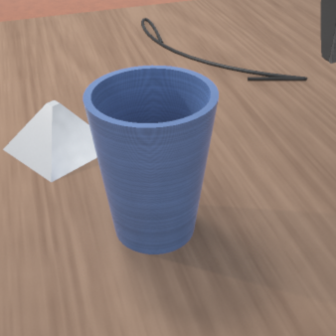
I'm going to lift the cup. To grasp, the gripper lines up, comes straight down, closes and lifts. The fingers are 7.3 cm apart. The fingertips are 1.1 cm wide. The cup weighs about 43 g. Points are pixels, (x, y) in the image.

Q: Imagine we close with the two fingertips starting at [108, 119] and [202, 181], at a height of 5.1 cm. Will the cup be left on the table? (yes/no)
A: no
